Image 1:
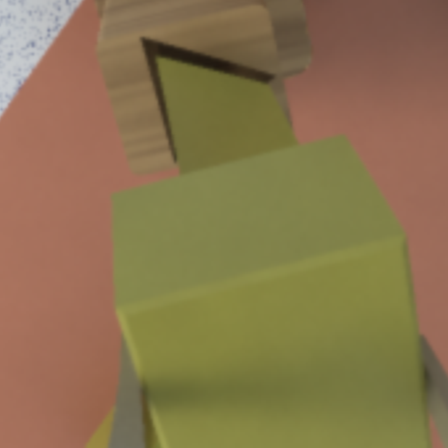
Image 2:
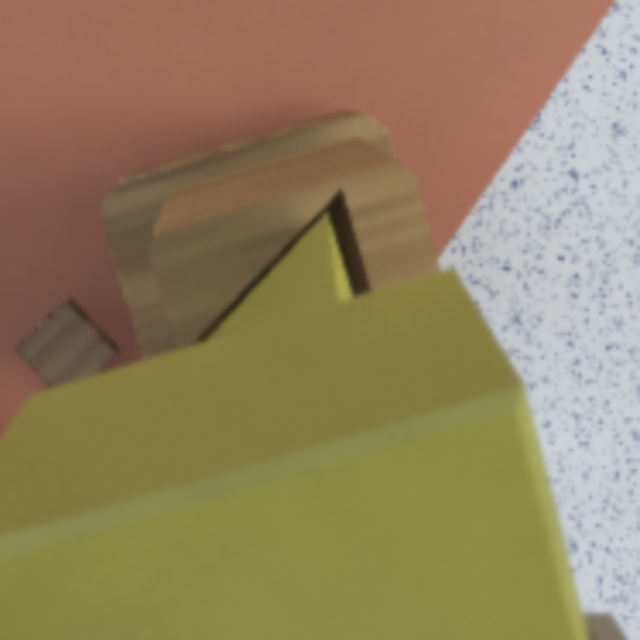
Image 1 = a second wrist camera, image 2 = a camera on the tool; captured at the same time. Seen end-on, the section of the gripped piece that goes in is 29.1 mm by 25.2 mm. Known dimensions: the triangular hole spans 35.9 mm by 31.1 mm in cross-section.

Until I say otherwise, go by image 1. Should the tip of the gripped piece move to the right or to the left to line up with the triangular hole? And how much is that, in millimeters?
1.4 mm left
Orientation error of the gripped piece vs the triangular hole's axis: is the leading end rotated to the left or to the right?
left
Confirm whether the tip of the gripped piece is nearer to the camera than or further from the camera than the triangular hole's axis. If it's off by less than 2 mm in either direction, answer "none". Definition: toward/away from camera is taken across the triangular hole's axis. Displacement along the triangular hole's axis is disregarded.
none
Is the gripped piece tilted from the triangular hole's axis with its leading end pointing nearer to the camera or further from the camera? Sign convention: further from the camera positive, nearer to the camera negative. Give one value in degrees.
1
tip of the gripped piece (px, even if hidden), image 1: (203, 99)
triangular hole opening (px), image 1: (197, 92)
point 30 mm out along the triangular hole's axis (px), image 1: (201, 136)
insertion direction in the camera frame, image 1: [0.08, -0.56, 0.82]
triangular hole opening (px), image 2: (310, 312)
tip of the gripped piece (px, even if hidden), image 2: (302, 313)
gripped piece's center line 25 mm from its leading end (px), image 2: (302, 354)
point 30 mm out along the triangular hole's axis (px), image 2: (325, 356)
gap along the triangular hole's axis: 3.5 mm
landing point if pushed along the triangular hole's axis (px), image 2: (301, 309)
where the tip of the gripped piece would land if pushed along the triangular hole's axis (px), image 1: (202, 95)
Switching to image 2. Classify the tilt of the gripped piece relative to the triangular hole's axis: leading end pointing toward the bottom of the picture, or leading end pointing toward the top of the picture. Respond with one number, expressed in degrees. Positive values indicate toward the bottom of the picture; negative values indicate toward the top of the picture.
-1
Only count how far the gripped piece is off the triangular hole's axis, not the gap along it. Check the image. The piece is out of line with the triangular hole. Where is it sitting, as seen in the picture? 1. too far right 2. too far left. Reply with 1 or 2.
2
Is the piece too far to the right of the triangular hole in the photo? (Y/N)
N
